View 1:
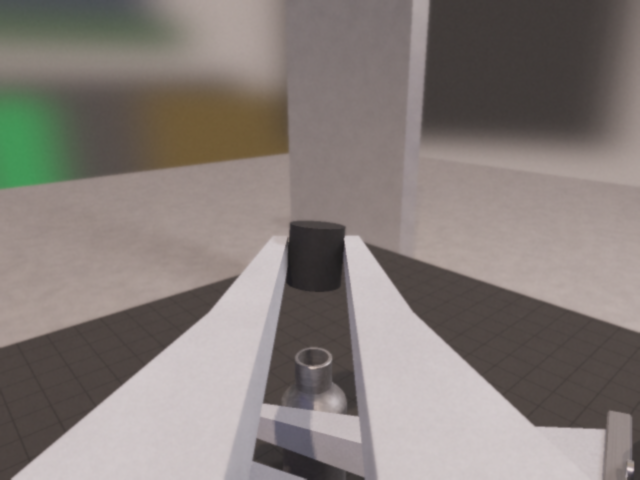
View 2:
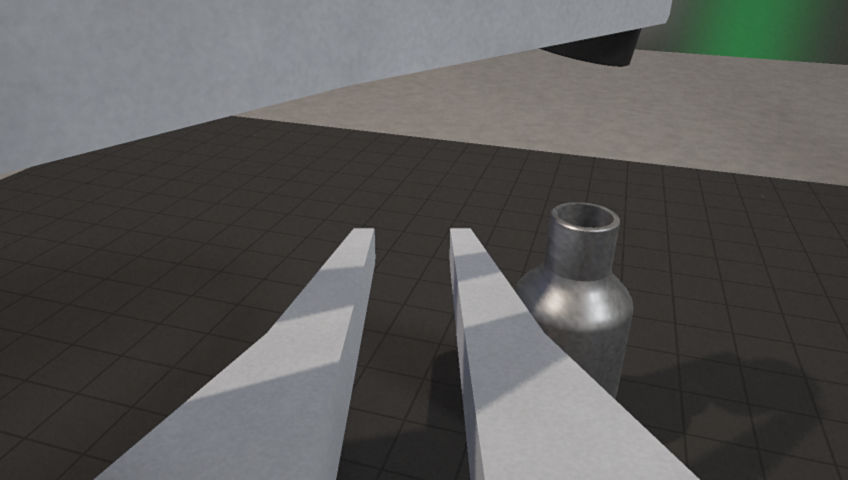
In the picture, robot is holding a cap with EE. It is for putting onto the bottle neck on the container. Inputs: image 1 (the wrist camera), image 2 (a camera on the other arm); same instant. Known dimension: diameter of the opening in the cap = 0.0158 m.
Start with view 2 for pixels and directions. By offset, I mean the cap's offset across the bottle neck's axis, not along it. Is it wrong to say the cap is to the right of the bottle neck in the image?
Yes

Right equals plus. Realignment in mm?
5.7 mm

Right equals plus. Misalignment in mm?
-5.7 mm

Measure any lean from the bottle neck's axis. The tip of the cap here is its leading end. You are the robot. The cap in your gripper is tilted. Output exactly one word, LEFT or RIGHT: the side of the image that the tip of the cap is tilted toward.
LEFT

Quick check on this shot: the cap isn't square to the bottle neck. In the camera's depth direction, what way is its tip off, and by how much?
Toward the camera, 3.3°

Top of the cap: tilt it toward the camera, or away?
Toward

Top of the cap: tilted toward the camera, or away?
Away

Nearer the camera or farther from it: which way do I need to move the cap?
Farther from it.
